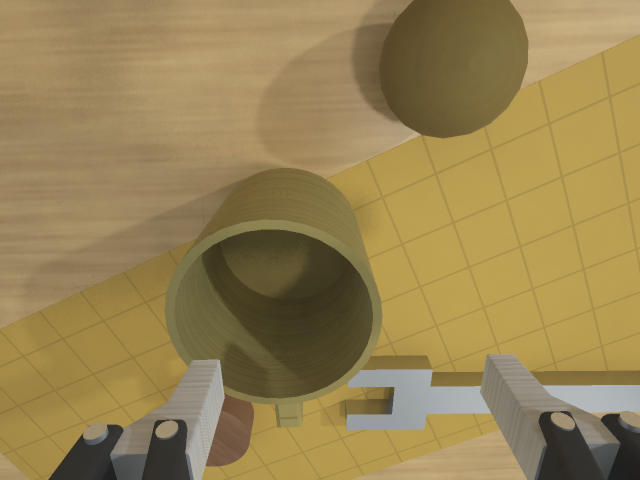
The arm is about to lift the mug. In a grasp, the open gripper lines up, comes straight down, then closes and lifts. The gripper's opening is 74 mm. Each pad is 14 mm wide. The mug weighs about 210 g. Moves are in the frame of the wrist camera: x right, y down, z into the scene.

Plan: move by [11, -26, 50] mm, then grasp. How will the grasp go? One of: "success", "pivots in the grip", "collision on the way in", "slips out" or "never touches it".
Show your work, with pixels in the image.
Open fingertips: [279, 273] and [460, 269]
Their height above the table: 66 mm
Way in: clear.
The fingers overlap it by 18 mm from their tips.
Width at the pads: 7 mm
Once gripped, the pads press on it head-on.
Weight: about 210 g
Center of mass: [284, 276], 41 mm horizontally from the middle of where it's gripped
The pads can hold that.
Answer: success

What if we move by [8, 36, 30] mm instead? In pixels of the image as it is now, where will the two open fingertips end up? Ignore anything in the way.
[264, 452] and [470, 447]

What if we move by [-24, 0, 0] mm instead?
[138, 379] and [400, 374]

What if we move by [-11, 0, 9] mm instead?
[193, 368] and [434, 363]

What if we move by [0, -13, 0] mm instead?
[222, 332] and [483, 327]
